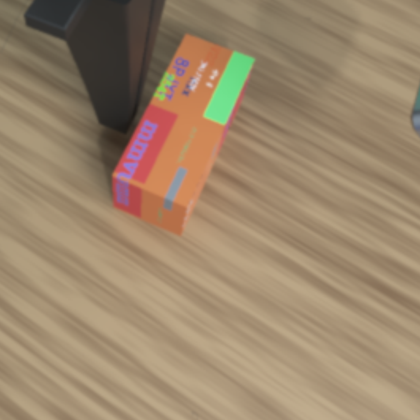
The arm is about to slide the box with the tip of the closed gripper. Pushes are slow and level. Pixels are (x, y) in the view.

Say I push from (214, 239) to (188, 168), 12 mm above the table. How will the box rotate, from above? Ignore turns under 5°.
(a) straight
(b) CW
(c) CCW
b
